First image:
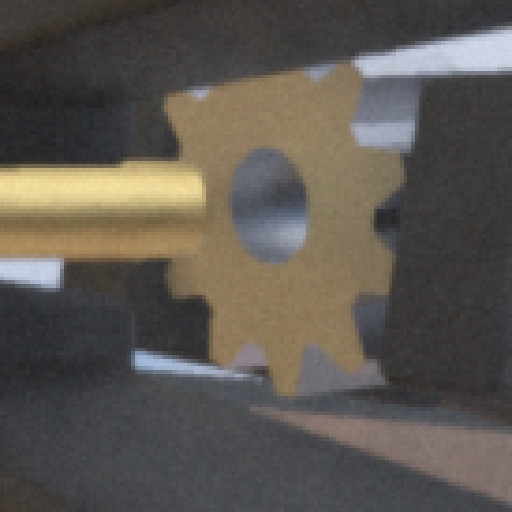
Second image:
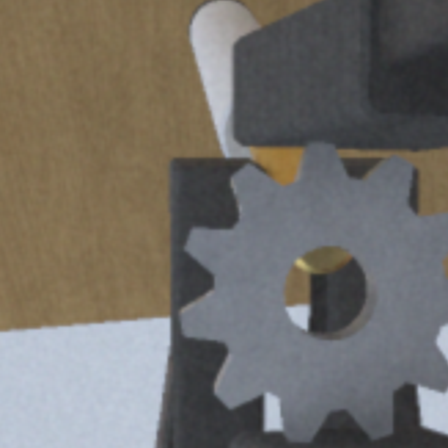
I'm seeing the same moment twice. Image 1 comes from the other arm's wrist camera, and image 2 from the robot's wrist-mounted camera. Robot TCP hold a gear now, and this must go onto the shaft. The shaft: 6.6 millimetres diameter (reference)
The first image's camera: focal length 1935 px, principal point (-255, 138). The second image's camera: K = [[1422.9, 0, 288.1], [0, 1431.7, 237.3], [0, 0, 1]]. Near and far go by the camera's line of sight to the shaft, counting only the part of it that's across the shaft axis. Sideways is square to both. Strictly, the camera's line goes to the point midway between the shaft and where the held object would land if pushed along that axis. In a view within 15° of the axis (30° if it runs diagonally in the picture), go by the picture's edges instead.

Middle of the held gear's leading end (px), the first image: (268, 206)
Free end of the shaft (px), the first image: (194, 209)
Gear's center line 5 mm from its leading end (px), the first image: (326, 201)
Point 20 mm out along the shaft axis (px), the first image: (463, 207)
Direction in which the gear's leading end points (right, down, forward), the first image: [-0.90, 0.05, -0.43]
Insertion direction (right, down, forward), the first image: [-0.98, 0.00, -0.18]
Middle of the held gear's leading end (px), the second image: (323, 289)
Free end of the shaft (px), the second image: (322, 240)
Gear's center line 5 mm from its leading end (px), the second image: (327, 291)
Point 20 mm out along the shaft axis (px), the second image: (355, 309)
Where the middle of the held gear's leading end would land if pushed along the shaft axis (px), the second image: (318, 277)
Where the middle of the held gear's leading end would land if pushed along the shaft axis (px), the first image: (215, 206)

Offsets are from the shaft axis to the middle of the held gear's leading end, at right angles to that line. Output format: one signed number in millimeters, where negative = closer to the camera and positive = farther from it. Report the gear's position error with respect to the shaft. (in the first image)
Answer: -3.4

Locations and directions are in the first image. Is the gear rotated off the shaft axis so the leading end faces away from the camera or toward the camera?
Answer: Toward

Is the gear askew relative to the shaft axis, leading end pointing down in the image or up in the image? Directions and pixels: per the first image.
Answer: Down

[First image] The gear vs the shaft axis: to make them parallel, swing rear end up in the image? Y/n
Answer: No

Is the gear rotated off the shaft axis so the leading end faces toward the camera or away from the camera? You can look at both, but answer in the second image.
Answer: Away

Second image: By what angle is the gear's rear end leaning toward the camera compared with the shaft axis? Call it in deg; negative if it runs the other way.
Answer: 15
